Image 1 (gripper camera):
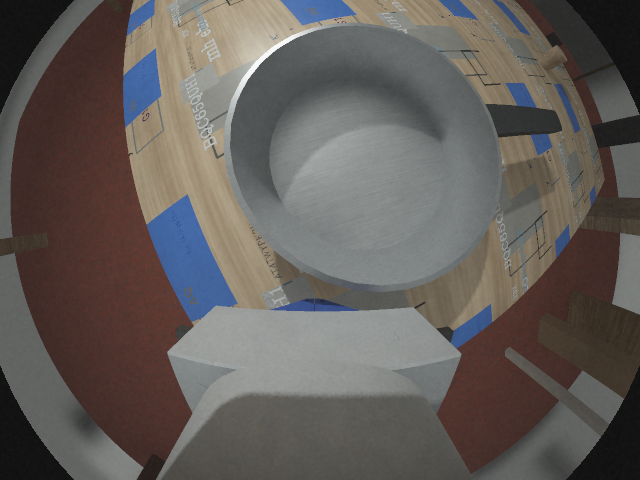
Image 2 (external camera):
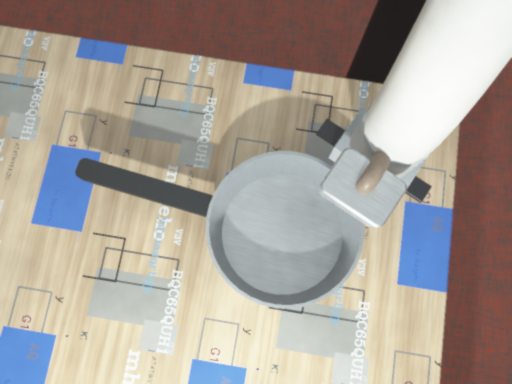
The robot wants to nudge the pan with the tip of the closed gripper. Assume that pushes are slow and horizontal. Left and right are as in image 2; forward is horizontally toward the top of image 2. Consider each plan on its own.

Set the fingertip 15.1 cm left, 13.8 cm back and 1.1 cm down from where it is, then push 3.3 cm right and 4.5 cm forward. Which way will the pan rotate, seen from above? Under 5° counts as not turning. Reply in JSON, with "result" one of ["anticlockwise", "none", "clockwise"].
{"result": "none"}

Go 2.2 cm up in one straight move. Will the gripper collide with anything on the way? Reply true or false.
false

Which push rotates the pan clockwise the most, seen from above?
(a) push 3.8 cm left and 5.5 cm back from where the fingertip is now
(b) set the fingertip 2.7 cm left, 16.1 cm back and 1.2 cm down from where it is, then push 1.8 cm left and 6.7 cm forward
(a)

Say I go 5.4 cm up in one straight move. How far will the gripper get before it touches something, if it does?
All the way

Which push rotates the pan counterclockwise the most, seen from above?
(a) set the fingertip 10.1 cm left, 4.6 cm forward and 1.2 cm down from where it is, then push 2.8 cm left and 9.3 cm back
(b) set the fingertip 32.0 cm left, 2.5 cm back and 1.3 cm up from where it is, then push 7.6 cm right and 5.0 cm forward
(a)
